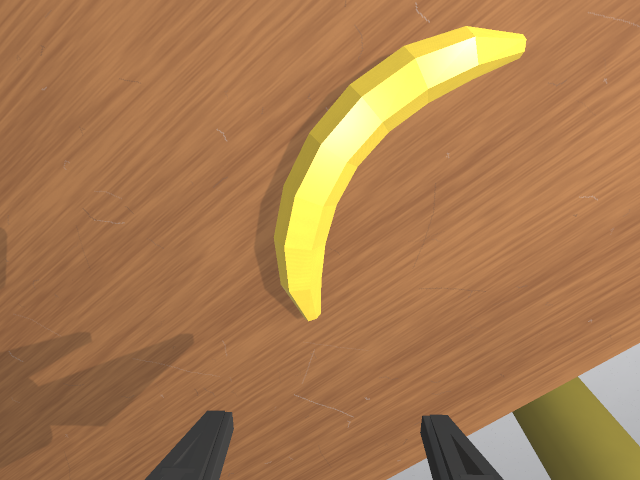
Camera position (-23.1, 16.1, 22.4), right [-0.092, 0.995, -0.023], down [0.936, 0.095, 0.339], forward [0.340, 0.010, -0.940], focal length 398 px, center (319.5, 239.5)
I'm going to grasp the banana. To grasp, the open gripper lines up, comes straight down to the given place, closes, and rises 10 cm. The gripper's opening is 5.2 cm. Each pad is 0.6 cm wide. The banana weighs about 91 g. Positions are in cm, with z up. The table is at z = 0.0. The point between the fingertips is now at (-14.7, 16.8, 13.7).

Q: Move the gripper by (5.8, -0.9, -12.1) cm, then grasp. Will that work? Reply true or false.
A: false

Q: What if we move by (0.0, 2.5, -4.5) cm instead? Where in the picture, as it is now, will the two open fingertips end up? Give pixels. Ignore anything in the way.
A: (324, 336) and (460, 338)

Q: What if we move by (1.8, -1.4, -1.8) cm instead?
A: (202, 416) and (357, 419)

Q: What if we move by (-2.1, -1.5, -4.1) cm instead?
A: (217, 281) and (364, 283)
